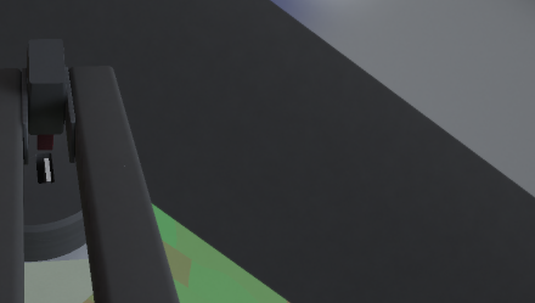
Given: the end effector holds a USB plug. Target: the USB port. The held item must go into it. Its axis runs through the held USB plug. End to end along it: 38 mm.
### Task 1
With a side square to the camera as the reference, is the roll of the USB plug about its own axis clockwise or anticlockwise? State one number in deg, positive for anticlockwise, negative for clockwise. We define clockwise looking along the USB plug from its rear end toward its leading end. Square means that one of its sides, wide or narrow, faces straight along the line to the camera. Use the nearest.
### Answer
3
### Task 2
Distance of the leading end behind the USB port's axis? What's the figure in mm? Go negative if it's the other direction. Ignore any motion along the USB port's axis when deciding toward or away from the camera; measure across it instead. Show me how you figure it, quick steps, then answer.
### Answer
Leading end at (44, 131), USB port at (44, 167)
Gap along the axis ≈ 15.2 mm
Pushed straight in, it lands at (44, 167)
Its miss has a component of 0.2 px toward the viewer
Scale that way ≈ 2.4 px/mm
Offset = 0.2 / 2.4 = 0.1 mm
Answer: -0.1
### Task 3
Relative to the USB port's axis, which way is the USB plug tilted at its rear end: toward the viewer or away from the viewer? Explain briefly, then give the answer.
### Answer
Leading end at (44, 131)
30 mm back along its center line: (46, 77)
If it were straight, that would be at (44, 48)
The difference has a component of 23.7 px toward the viewer
At about 2.35 px/mm, that's 23.7 / 2.35 = 10.1 mm
Its rear end leans asin(10.1 / 30) = 20° that way, so its leading end points away from the viewer
Answer: Toward
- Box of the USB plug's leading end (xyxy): [36, 113, 53, 150]
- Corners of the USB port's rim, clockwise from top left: (35, 153), (51, 152), (54, 182), (37, 183)
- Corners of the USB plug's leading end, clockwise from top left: (36, 114), (51, 113), (53, 150), (37, 150)
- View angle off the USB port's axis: 43°
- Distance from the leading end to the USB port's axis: 0.1 mm
